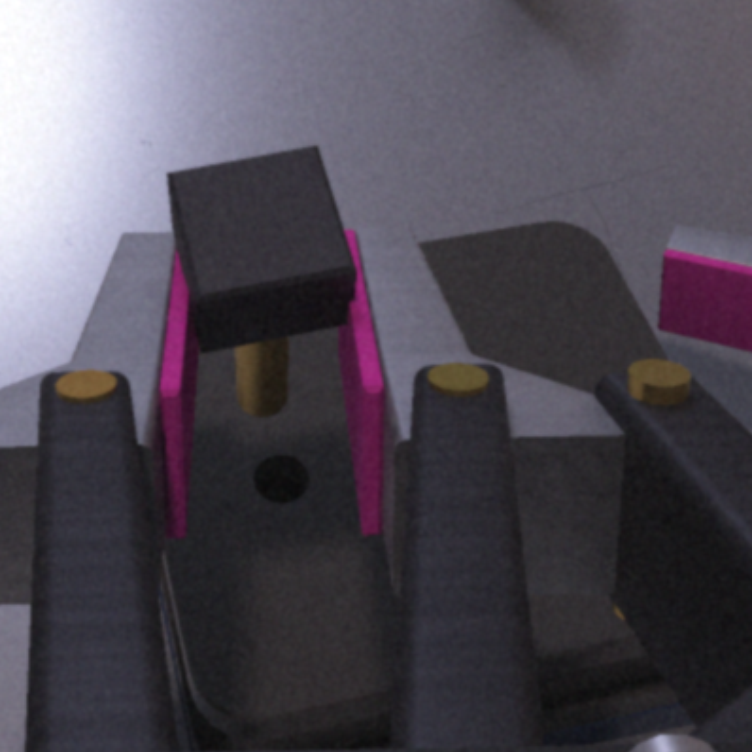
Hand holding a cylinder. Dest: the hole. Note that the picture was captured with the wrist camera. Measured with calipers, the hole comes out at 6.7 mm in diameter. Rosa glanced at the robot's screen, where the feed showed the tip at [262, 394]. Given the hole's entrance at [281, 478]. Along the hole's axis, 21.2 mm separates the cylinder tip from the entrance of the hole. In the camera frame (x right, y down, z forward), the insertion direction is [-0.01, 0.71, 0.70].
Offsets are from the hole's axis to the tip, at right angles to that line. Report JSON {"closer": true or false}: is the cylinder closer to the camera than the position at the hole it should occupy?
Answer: {"closer": true}
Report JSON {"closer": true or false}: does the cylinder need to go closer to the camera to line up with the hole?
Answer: {"closer": false}
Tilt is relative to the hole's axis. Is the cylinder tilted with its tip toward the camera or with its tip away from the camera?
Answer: It's tilted 9° with its tip away from the camera.
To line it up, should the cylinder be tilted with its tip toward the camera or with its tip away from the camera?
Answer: Tilt it 9° with its tip toward the camera.
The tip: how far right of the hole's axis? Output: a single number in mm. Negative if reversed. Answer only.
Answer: -2.4
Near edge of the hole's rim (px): [281, 503]
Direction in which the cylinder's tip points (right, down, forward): [0.01, 0.60, 0.80]
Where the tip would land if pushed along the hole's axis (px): [260, 502]
